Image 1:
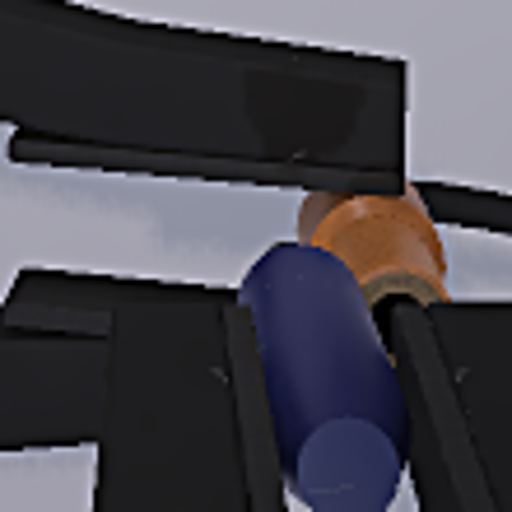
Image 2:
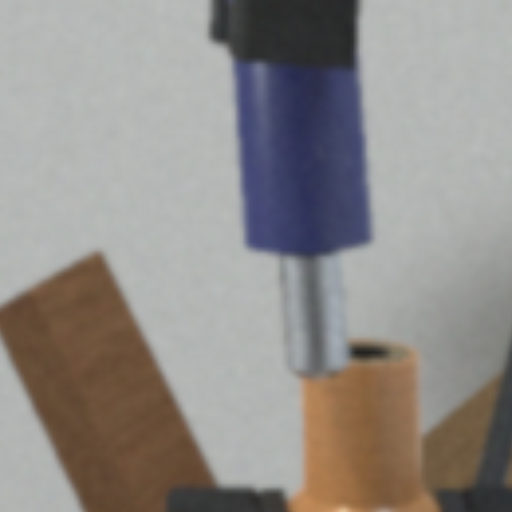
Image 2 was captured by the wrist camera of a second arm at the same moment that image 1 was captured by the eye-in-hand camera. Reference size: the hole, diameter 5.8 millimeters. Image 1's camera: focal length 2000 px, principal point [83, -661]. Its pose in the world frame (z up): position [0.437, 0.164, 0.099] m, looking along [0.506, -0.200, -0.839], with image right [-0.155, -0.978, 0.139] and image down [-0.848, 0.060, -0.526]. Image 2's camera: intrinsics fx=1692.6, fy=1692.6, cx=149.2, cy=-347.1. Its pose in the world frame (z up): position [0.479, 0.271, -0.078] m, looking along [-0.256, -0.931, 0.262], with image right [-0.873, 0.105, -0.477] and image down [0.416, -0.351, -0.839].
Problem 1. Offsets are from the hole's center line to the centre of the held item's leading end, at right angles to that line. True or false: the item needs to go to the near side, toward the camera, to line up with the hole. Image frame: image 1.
False
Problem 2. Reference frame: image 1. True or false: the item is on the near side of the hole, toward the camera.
True
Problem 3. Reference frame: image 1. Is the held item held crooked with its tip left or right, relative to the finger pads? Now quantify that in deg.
0 deg
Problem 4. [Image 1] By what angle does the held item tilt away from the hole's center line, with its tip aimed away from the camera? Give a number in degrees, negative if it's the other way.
3
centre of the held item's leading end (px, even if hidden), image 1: [287, 269]
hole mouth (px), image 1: [398, 324]
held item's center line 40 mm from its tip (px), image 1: [343, 456]
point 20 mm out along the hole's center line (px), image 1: [437, 428]
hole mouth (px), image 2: [359, 352]
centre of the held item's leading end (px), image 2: [318, 373]
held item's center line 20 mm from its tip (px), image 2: [301, 135]
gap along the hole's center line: 0.7 mm
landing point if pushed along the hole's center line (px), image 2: [318, 381]
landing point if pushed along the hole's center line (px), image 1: [286, 266]
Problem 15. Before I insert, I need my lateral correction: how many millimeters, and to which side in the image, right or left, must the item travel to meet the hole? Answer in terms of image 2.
3.8 mm, right
